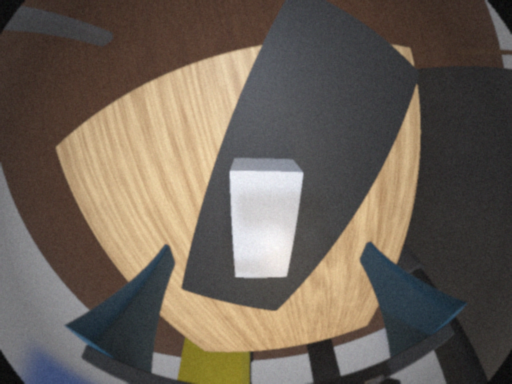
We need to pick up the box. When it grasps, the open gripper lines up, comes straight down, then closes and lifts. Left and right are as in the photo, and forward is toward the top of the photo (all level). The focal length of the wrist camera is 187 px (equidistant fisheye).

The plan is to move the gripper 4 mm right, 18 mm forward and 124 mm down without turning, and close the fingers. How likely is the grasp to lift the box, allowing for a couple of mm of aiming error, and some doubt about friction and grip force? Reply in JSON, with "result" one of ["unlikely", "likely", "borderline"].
{"result": "borderline"}
